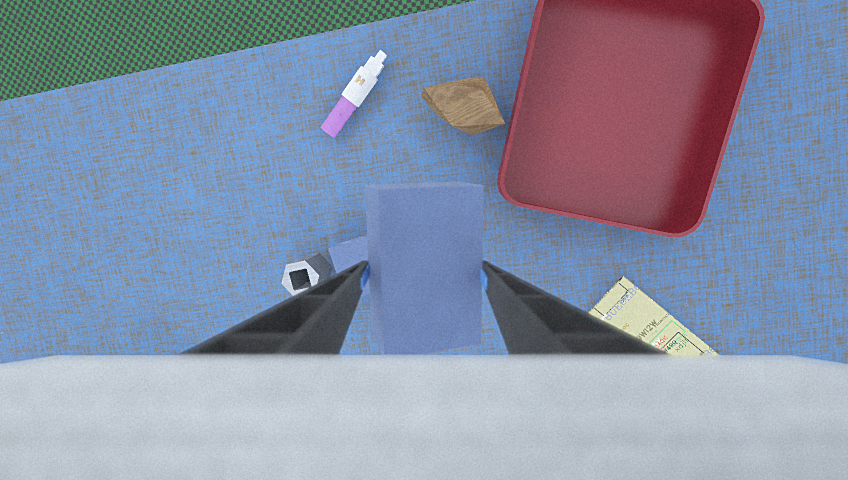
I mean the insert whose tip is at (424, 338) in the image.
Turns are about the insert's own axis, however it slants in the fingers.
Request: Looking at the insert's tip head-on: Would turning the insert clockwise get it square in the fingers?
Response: No
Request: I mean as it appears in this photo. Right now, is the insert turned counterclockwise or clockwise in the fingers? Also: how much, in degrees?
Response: 18° counterclockwise
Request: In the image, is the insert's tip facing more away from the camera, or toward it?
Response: Away
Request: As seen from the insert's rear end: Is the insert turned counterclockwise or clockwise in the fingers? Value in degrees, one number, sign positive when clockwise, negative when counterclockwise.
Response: -18
